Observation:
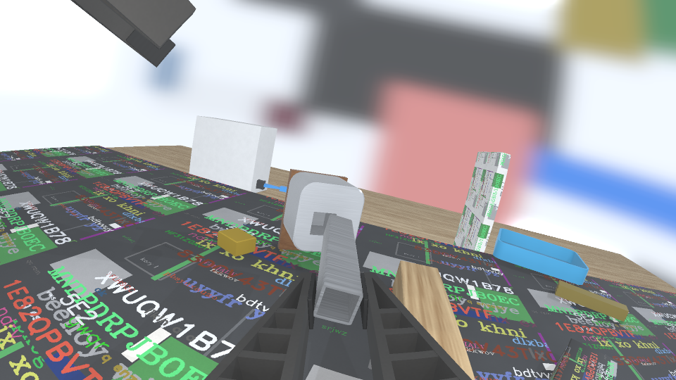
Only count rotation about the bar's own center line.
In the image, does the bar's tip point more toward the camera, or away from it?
away

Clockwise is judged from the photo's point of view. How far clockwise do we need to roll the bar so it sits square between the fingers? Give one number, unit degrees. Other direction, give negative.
-17

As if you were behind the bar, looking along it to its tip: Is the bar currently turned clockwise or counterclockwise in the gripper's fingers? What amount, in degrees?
17° clockwise

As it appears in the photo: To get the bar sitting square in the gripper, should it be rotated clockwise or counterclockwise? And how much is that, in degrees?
17° counterclockwise
